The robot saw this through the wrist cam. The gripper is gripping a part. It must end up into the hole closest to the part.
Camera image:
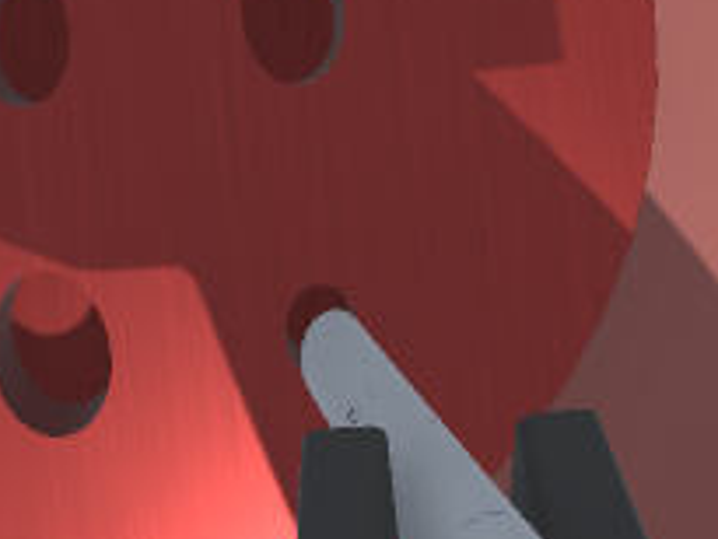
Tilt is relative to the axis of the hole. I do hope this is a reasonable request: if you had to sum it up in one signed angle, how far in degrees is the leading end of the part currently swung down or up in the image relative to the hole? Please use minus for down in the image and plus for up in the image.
+3°
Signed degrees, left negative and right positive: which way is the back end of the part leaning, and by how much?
+6°
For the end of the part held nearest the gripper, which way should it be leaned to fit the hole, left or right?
left
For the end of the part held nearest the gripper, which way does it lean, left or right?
right
